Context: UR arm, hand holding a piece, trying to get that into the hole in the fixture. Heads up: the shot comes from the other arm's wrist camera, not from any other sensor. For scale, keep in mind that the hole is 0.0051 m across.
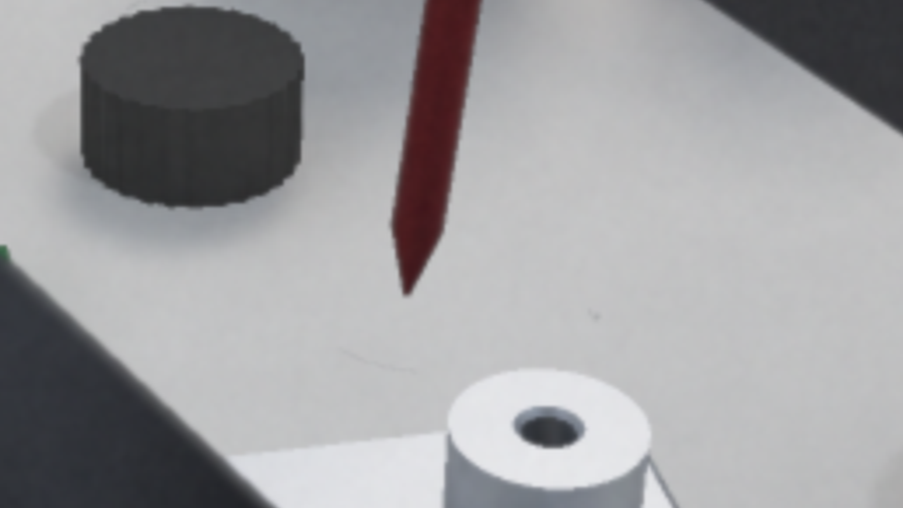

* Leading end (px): (406, 294)
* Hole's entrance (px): (549, 426)
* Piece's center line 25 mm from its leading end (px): (447, 38)
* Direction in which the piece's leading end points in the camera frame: [-0.12, 0.85, 0.51]
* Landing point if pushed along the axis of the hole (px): (399, 436)
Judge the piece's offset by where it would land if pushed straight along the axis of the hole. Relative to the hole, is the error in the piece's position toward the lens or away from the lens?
Toward the lens
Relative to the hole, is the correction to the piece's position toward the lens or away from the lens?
Away from the lens
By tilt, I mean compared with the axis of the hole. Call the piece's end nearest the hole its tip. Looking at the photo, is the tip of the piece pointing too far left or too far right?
It's pointing too far left.
